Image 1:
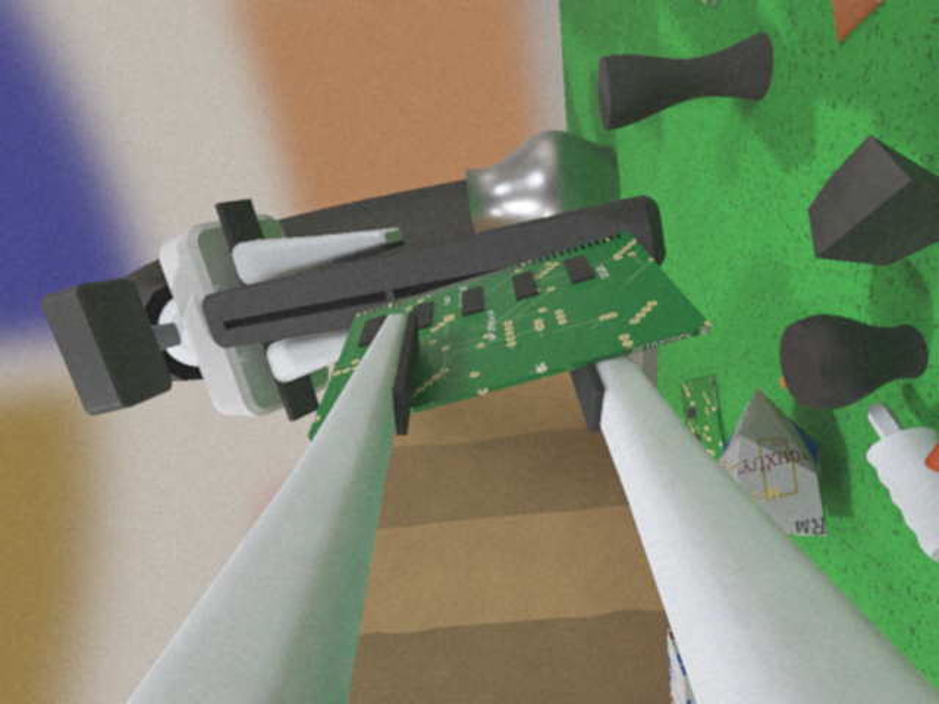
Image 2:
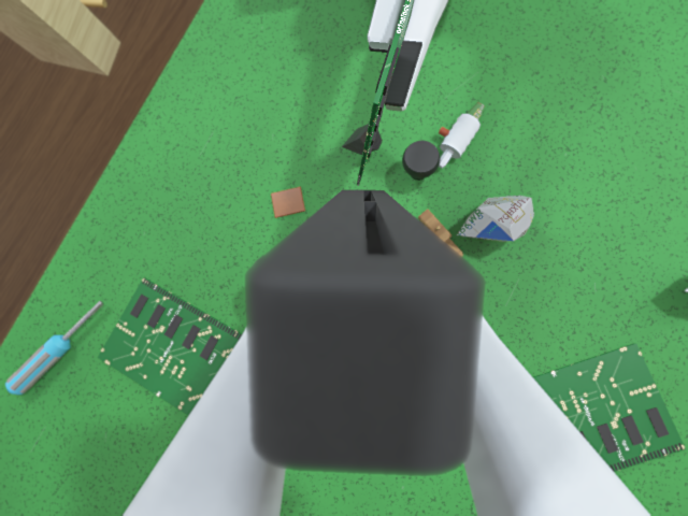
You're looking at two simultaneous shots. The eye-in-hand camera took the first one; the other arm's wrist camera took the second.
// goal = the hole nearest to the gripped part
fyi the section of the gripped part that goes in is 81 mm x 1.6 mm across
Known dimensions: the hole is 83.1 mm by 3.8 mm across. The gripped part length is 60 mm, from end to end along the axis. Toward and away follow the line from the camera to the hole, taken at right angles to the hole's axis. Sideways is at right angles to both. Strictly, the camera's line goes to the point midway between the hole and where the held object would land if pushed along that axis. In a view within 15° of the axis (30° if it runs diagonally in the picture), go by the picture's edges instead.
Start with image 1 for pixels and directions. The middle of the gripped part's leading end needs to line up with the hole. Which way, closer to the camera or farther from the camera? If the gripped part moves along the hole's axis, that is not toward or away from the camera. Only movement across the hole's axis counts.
Farther
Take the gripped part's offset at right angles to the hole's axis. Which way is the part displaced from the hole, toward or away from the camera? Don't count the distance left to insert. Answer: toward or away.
toward
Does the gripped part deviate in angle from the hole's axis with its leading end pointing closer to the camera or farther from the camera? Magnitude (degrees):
Farther, 17 deg
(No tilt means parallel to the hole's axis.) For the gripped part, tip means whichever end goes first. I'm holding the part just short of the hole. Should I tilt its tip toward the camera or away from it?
Toward the camera.
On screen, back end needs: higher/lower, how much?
Higher, 20°
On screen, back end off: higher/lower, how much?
Lower, 20°
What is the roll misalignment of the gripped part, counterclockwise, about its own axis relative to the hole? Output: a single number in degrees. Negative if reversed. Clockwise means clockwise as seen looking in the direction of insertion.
+2
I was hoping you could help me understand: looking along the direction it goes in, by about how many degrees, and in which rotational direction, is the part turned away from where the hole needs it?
2° counterclockwise
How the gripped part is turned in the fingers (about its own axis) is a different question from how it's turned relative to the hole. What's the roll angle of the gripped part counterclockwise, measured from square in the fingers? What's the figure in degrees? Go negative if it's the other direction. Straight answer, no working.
+17
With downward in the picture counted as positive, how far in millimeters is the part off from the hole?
-1.4 mm
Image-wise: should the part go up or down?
Down
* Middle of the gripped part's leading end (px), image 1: [488, 276]
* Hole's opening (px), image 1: [502, 274]
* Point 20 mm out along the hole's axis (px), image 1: [477, 286]
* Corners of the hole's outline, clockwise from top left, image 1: [392, 289], [636, 242], [638, 255], [394, 299]
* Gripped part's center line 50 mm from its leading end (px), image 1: [497, 362]
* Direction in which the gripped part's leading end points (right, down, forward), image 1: [-0.01, -0.48, 0.88]
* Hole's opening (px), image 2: [368, 194]
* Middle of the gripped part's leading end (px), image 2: [364, 154]
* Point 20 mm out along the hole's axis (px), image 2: [369, 144]
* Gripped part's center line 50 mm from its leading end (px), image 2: [397, 49]
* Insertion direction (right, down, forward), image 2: [-0.01, 0.98, 0.21]
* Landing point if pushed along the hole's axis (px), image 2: [363, 194]
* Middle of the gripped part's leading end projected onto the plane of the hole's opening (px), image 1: [507, 266]
